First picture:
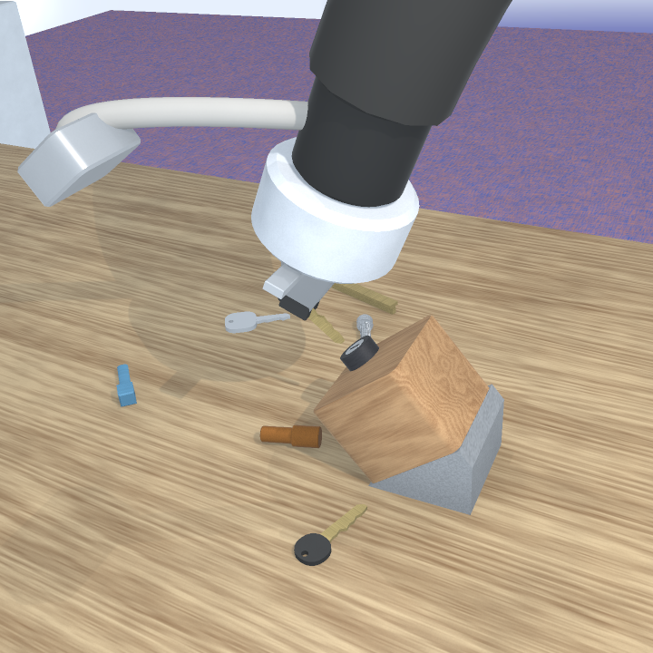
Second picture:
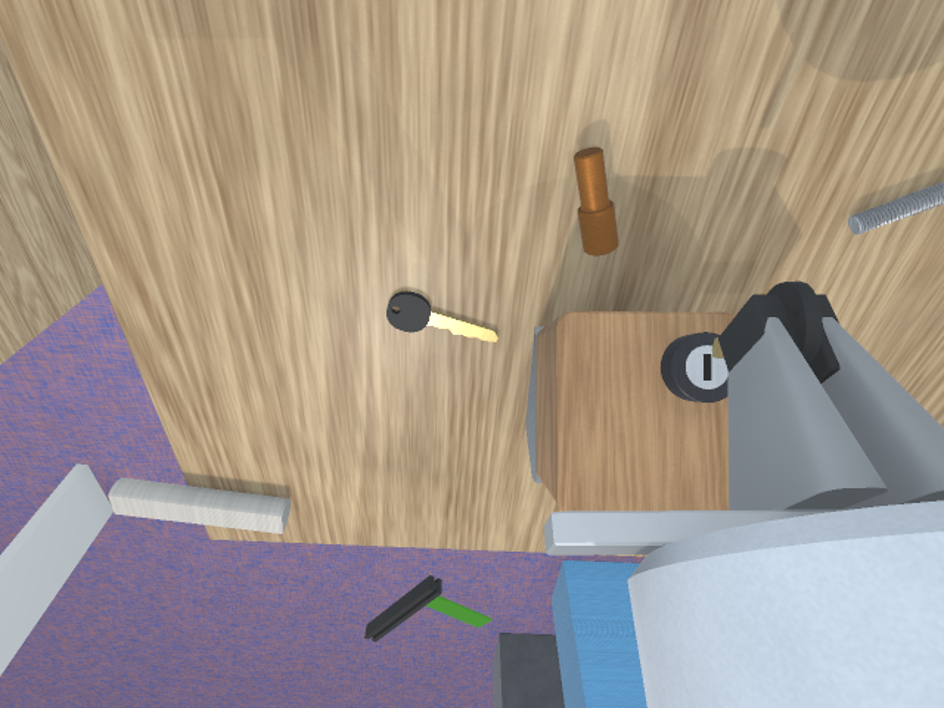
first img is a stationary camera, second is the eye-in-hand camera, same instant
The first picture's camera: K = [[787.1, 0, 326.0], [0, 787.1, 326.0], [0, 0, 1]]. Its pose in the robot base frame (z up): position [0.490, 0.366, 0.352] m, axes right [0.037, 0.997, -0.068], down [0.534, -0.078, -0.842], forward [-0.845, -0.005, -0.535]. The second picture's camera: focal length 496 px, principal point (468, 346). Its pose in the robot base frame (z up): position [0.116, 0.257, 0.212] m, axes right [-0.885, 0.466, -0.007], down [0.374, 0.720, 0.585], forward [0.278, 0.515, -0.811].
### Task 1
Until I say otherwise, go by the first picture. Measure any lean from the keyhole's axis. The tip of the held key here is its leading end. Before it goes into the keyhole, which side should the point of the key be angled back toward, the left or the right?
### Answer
It should be angled back toward the left.
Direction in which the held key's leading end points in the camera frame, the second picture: [0.10, 0.16, 0.98]
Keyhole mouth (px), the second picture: (707, 367)
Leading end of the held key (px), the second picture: (715, 353)
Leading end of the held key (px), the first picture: (343, 341)
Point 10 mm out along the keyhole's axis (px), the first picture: (344, 334)
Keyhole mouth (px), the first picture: (354, 346)
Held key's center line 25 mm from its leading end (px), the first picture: (313, 314)
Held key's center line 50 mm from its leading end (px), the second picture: (808, 317)
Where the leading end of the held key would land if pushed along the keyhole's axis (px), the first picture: (349, 349)

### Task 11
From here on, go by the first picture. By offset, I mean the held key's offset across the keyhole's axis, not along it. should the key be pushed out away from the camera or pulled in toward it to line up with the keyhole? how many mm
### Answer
pulled in toward the camera, 2.5 mm

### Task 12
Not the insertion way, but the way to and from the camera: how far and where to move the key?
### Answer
2.5 mm closer to the camera

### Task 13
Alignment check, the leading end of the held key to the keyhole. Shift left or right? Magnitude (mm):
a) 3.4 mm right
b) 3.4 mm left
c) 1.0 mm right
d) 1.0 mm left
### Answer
a

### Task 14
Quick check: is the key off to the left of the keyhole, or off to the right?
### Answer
It's off to the left.
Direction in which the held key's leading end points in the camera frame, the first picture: [0.72, 0.67, 0.17]
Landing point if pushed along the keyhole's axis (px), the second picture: (706, 354)
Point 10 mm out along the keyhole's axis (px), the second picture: (723, 366)
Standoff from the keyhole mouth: 6.3 mm
